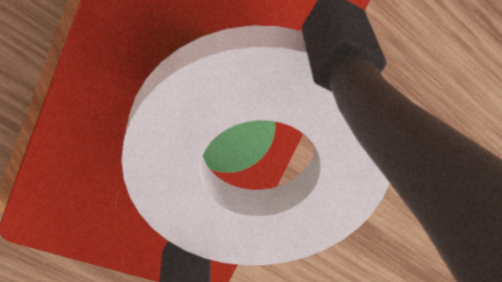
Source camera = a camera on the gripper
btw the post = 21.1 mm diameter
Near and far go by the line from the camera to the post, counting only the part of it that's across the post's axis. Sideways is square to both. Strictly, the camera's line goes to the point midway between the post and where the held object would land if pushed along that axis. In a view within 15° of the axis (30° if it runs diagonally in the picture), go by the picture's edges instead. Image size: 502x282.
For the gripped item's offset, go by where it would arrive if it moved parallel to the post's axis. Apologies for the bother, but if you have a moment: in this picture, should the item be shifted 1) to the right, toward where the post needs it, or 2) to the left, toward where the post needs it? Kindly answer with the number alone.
2

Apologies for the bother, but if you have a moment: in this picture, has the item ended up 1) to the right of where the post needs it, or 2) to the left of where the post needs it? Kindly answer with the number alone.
1

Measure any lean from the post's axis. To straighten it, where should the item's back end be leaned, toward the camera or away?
It should be leaned toward the camera.

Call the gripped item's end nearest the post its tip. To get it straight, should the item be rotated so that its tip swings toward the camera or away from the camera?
Away from the camera

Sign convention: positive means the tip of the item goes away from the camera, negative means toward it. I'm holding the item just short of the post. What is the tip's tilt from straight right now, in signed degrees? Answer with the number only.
-9

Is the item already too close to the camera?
No

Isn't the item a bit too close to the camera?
No

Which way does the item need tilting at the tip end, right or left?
Left

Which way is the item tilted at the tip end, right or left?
Right
